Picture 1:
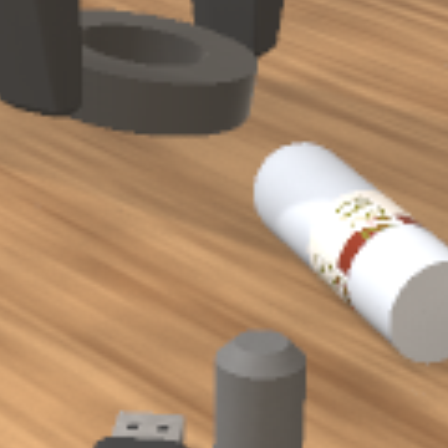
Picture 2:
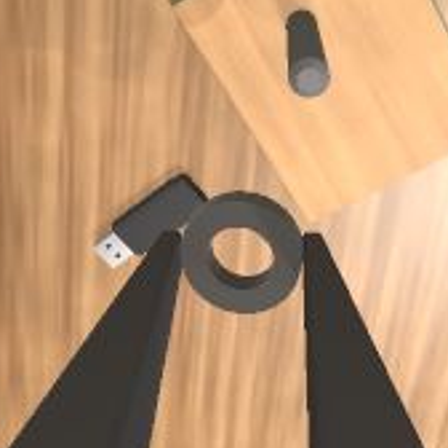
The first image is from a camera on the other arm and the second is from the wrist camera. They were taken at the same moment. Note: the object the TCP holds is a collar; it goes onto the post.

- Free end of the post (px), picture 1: (261, 341)
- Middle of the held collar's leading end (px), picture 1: (134, 97)
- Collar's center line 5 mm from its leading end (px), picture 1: (140, 56)
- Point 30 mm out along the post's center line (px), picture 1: (270, 74)
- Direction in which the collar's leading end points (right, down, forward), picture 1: [-0.15, 0.85, 0.50]
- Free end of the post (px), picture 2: (309, 80)
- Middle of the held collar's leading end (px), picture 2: (244, 246)
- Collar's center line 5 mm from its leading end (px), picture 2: (240, 256)
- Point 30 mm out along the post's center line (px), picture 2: (316, 126)
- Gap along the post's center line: 15.0 mm
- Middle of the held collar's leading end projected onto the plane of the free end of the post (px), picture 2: (247, 215)
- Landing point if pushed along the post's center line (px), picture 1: (134, 214)
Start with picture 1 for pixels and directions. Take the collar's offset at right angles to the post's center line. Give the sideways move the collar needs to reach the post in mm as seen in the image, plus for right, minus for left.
+15.0 mm
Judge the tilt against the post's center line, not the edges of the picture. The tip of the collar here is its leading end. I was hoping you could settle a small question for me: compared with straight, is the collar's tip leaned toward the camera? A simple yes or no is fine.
Yes
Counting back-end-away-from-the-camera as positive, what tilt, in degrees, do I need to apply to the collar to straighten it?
-2 degrees
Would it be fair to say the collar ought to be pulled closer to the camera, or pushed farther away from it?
pulled
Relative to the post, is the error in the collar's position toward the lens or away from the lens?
Away from the lens
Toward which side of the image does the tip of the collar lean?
Left
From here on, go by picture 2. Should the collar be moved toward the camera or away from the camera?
toward the camera
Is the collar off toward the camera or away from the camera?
away from the camera
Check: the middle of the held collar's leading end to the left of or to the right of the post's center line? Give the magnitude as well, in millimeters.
15.2 mm left
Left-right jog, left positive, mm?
-15.2 mm
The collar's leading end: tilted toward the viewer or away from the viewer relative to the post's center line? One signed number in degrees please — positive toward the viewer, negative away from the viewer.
-4
